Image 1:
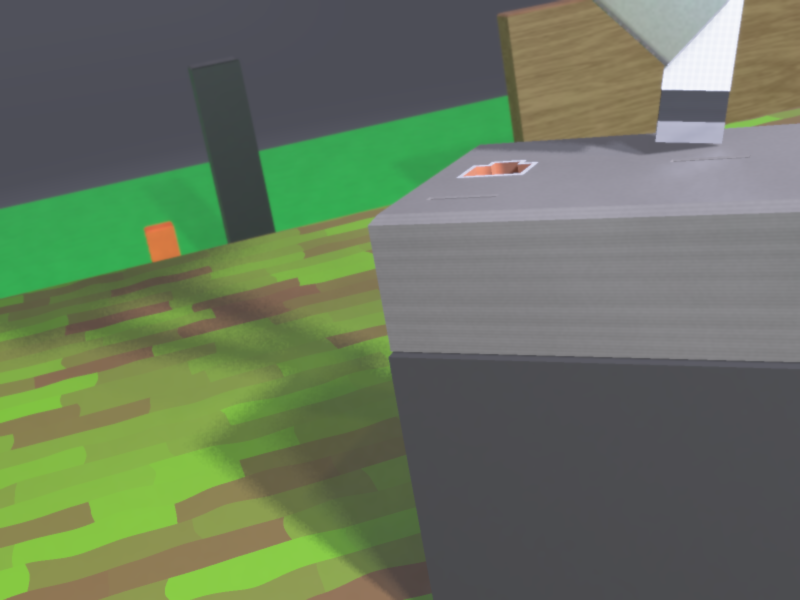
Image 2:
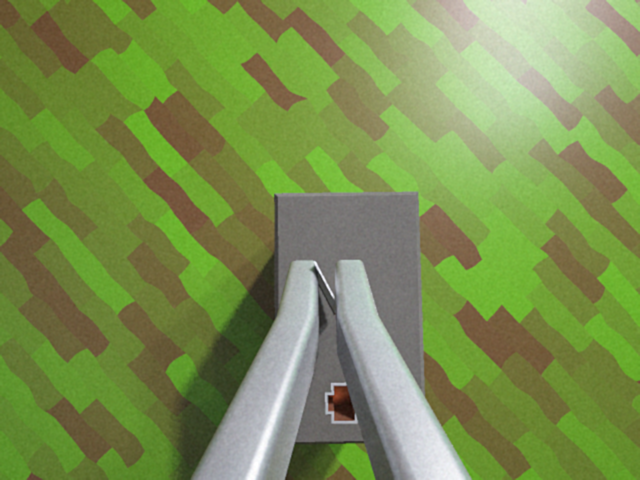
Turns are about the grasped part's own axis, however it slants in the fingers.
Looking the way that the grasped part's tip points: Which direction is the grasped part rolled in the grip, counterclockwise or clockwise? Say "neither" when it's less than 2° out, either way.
Counterclockwise
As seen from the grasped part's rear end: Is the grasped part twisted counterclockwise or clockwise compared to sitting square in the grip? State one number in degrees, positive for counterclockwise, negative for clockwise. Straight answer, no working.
27
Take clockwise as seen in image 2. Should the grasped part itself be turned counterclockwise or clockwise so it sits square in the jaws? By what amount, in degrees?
Clockwise, 27°
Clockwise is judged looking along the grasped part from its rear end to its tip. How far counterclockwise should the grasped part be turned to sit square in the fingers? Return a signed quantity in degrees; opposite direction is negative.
-27
